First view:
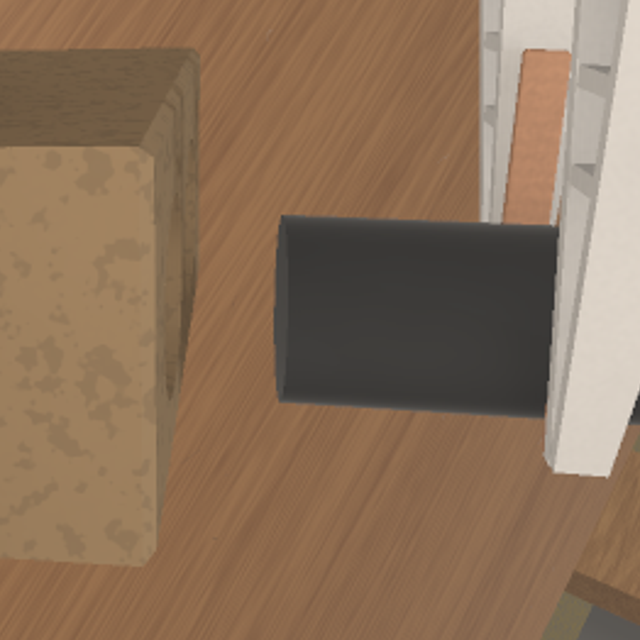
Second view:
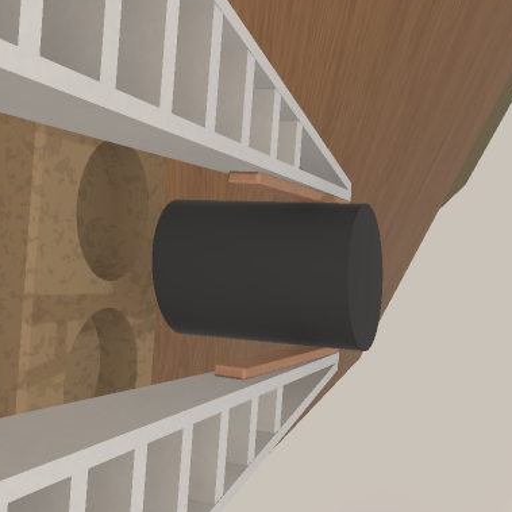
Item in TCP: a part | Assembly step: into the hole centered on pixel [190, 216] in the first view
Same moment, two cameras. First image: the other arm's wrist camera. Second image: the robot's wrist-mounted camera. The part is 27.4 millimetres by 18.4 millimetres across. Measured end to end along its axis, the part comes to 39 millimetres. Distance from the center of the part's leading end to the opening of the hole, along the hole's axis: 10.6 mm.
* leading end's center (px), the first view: [280, 305]
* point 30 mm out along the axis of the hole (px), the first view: [449, 219]
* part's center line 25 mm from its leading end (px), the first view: [512, 317]
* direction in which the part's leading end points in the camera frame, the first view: [-0.99, -0.04, 0.15]
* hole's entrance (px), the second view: [115, 209]
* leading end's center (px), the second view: [182, 267]
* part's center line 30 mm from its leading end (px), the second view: [320, 275]
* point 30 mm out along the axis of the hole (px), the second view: [249, 217]
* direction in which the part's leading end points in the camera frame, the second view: [-0.95, -0.05, 0.30]
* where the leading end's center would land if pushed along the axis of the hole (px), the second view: [139, 263]
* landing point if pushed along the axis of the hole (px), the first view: [186, 303]
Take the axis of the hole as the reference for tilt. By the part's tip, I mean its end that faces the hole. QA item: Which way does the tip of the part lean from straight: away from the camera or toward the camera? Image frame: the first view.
The tip leans 2° toward the camera.
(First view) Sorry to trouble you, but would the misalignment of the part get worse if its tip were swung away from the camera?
No
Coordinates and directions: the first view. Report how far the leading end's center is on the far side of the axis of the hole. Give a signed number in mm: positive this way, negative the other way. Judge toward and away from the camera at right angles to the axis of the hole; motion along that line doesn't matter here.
-8.0
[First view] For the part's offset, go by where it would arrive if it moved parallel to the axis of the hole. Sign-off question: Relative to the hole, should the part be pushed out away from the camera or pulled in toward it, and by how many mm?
Out away from the camera, 8.0 mm
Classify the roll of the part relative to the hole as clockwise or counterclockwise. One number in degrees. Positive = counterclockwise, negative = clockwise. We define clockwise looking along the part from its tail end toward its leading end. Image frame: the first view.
14
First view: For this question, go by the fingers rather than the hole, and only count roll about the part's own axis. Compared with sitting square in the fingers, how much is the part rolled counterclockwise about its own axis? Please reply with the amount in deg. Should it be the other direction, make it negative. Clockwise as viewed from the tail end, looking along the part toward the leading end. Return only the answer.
14
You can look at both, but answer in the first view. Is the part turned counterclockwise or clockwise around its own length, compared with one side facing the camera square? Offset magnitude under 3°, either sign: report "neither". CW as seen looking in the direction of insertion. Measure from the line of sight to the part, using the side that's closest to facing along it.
counterclockwise
